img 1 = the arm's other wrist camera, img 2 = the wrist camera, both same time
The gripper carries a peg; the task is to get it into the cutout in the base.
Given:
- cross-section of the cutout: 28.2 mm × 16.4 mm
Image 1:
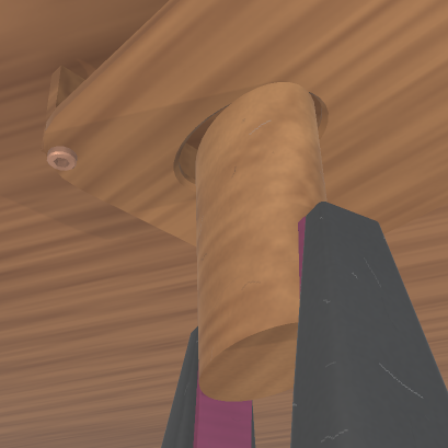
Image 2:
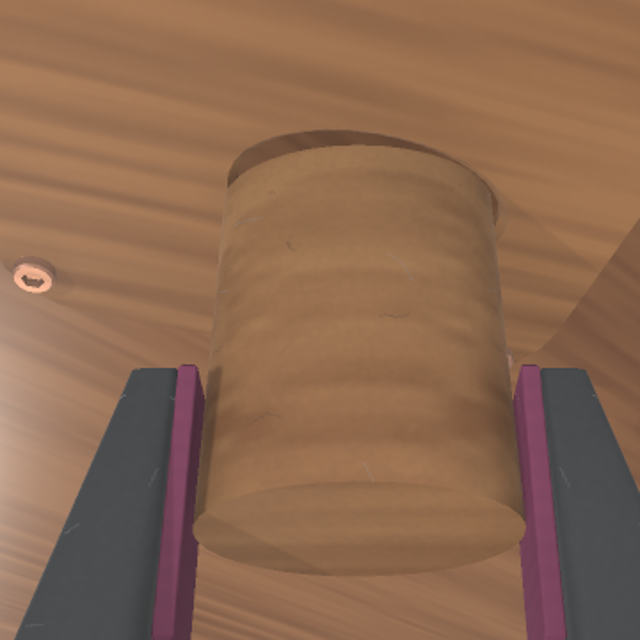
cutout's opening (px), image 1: (247,146)
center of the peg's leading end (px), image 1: (252,143)
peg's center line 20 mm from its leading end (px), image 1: (260,248)
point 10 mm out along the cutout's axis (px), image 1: (249,196)
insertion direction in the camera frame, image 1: [-0.05, -0.89, 0.46]
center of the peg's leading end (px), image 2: (357,205)
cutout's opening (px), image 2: (370,203)
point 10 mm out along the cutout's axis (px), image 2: (373,275)
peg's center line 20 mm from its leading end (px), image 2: (358,356)
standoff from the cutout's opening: 0.4 mm
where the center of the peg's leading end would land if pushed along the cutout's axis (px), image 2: (357,202)
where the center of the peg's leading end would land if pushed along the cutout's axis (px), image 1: (252,141)

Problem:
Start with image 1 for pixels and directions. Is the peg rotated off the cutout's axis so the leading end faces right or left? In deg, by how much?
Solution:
1 deg left

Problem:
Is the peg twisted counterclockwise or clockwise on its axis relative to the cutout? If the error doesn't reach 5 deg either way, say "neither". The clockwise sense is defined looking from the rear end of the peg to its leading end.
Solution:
counterclockwise

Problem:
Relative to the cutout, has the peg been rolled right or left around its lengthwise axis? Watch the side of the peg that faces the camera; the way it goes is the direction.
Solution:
left

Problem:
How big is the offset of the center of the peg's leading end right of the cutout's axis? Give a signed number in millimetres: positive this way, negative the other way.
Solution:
0.8

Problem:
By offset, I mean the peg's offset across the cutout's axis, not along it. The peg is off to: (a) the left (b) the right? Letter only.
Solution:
b

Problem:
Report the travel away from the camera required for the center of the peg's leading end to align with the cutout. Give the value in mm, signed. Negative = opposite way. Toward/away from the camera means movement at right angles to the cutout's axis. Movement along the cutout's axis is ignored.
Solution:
1.1

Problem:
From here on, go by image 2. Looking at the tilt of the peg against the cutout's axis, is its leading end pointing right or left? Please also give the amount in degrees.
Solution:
1 deg right
